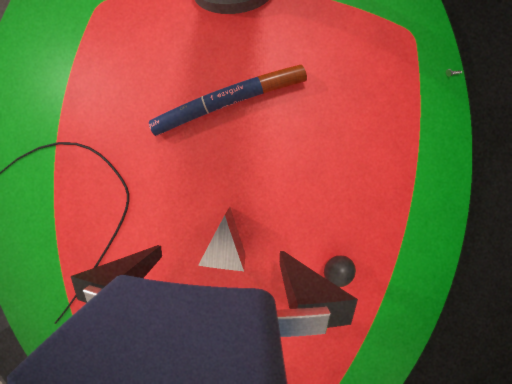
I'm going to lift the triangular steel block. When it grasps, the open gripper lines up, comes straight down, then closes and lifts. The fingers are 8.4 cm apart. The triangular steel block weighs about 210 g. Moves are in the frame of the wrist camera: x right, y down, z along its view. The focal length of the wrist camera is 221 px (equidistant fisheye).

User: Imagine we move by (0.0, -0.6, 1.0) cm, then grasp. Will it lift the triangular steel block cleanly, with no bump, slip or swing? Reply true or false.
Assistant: false

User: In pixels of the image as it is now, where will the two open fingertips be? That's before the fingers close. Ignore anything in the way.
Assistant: (166, 239) and (278, 244)

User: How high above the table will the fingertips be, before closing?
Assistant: 3.9 cm
